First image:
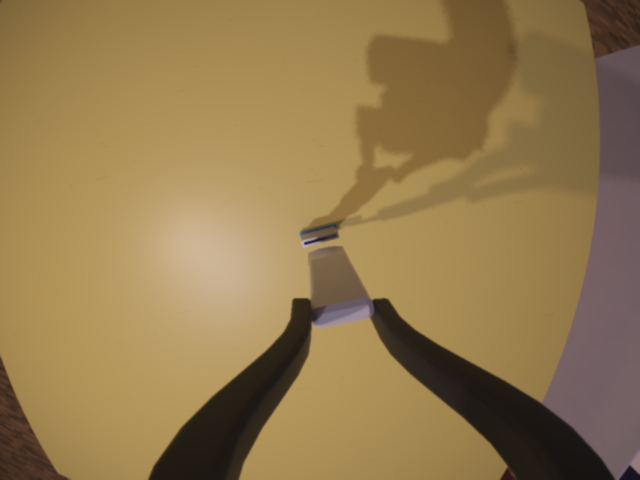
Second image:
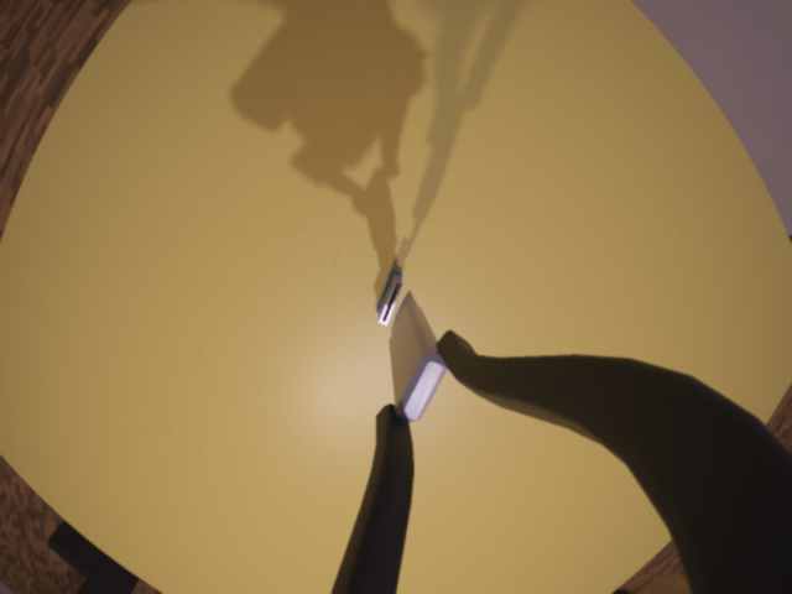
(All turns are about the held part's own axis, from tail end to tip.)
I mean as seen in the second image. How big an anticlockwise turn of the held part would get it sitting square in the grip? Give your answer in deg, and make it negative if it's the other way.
-13
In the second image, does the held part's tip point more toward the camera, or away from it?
Away
